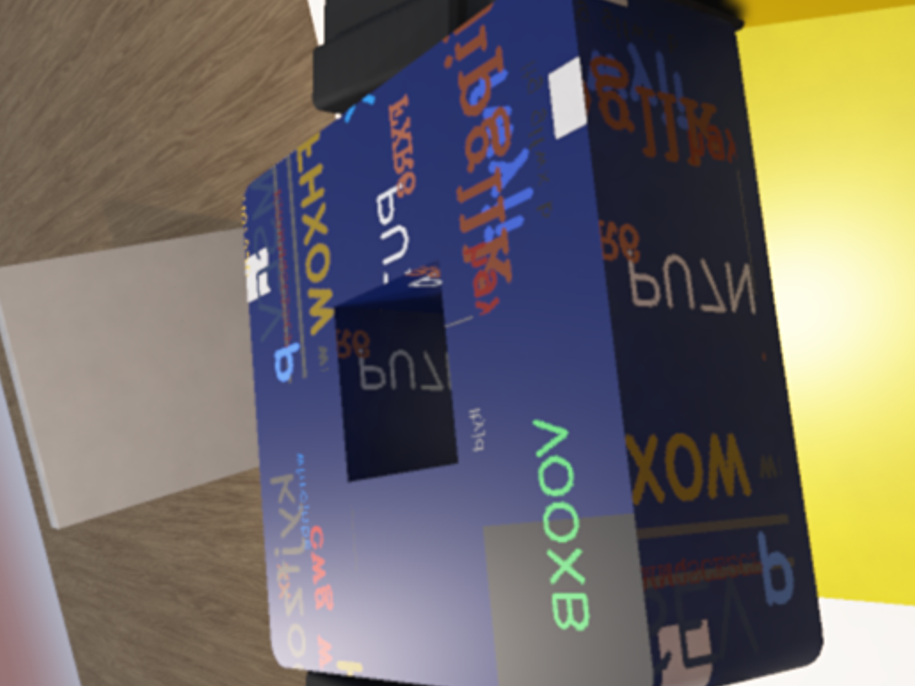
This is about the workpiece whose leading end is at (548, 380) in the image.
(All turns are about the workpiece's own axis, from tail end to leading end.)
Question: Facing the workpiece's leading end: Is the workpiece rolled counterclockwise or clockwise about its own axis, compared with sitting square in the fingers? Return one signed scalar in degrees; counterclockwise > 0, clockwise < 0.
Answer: -10
